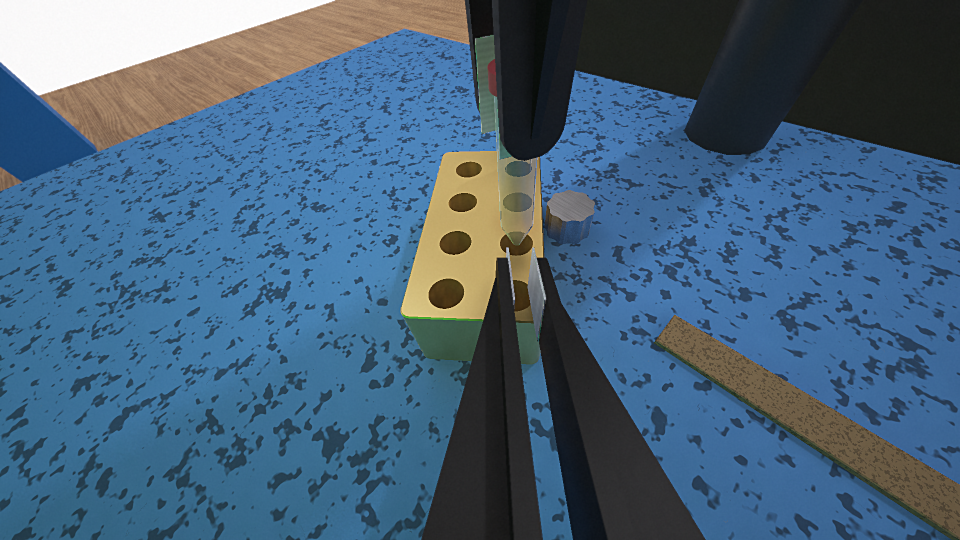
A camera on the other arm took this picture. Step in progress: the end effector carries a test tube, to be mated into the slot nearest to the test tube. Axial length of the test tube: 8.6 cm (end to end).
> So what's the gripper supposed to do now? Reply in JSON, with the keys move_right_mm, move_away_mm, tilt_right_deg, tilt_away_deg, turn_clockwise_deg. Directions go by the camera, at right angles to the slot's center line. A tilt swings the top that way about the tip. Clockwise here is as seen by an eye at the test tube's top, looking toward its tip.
{"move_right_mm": -0.1, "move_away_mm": 0.0, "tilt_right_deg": 0, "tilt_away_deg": 0, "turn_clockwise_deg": 0}
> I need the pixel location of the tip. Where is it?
(516, 242)
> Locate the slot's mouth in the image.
(516, 243)
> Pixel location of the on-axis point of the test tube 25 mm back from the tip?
(516, 207)
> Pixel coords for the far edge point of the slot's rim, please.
(516, 231)
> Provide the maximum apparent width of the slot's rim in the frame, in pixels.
33
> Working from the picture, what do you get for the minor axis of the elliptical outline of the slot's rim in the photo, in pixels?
24
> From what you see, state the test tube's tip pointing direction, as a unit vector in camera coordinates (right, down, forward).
[0.09, 0.61, 0.79]
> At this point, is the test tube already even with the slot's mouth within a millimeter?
yes
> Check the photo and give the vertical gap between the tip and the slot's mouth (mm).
0
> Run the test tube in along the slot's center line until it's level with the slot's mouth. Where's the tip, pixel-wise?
(516, 243)
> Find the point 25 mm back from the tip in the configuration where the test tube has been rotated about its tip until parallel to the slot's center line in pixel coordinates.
(517, 207)
